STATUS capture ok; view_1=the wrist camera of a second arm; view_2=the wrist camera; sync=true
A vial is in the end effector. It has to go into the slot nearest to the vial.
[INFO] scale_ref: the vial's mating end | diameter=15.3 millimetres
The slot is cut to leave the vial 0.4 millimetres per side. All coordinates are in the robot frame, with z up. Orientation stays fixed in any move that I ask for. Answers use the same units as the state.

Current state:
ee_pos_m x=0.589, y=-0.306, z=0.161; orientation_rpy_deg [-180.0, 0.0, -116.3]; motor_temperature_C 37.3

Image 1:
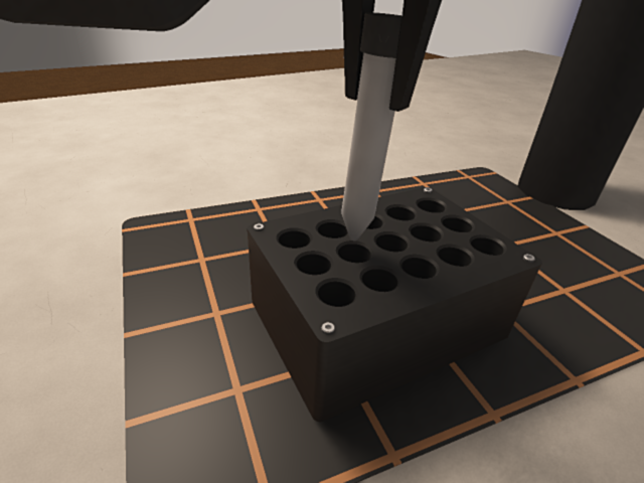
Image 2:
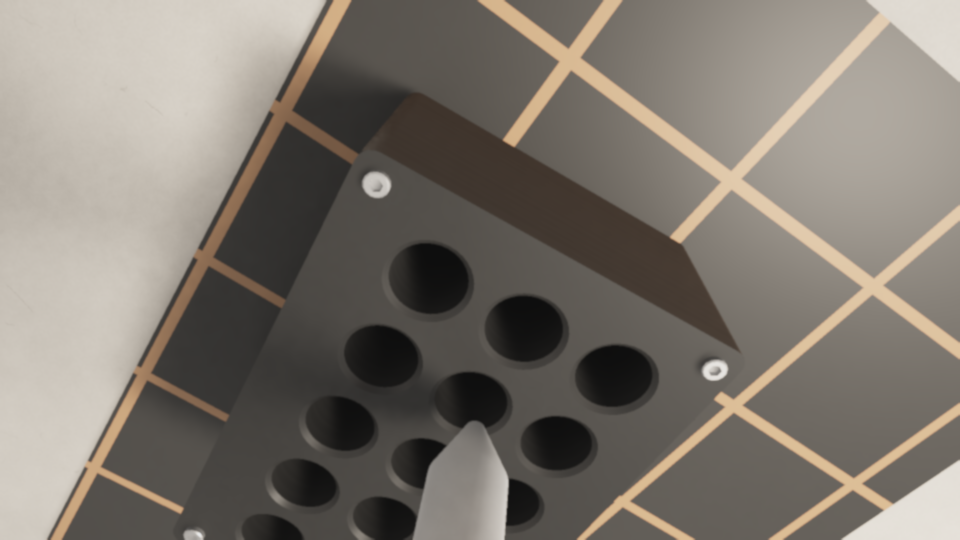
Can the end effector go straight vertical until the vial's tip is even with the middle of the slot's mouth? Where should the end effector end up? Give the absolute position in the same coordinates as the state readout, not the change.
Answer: x=0.589, y=-0.306, z=0.154

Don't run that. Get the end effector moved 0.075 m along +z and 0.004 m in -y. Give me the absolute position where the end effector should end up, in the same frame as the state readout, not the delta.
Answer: x=0.589, y=-0.310, z=0.236
